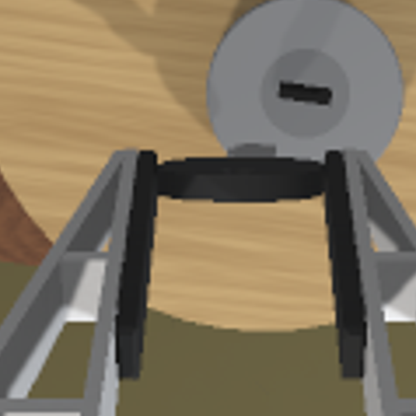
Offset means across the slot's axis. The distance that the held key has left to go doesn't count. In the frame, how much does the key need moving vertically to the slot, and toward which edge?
8.1 mm, toward the top edge
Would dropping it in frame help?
No
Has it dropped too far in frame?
Yes
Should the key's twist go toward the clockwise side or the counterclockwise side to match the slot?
clockwise
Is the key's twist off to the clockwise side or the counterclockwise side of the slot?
counterclockwise
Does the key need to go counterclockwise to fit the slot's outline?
No
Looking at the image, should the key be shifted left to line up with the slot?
No
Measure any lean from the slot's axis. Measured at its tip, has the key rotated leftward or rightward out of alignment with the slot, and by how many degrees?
Rightward, 3.4°
